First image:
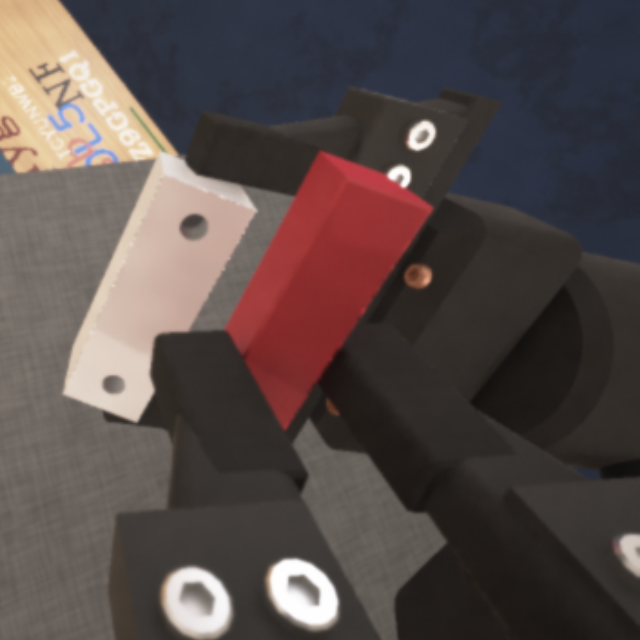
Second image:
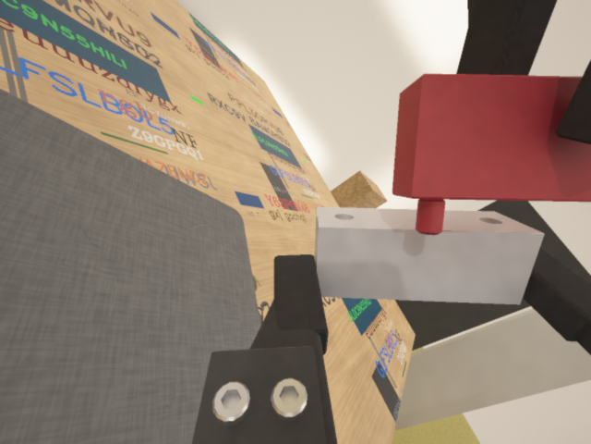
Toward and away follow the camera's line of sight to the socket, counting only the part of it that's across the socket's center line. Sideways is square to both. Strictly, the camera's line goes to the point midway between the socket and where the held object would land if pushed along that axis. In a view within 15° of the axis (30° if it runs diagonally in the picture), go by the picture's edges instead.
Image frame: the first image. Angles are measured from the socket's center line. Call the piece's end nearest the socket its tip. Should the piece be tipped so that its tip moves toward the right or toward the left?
Its tip should move toward the left.
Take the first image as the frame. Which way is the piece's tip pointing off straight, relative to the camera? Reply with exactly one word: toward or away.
away
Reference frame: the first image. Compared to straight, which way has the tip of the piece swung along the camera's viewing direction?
Away from the camera
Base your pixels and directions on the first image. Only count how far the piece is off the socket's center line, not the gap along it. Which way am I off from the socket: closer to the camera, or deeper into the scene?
Closer to the camera.
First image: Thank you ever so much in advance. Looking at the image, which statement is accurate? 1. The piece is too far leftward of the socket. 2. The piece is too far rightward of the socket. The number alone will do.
2
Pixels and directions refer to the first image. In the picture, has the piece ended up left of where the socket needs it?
No
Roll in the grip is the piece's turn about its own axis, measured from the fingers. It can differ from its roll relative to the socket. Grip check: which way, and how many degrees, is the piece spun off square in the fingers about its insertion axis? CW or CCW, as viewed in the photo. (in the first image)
CW 18°
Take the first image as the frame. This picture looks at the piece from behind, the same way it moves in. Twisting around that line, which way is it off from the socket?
Counterclockwise.
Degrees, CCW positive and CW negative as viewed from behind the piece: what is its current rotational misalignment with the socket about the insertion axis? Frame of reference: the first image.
3°
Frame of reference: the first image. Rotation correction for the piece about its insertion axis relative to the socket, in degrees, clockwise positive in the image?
+3
